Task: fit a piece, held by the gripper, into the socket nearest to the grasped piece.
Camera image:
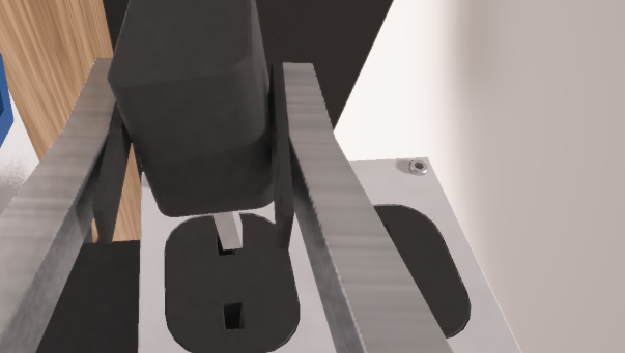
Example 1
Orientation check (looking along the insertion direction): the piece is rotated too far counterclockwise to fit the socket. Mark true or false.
False
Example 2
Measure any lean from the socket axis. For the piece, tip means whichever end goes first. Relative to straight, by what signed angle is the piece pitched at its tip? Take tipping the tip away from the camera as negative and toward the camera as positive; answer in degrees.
+1.7°
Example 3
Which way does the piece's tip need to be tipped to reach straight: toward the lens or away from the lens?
Away from the lens, by 1.7°.
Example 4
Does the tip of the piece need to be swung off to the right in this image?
No.
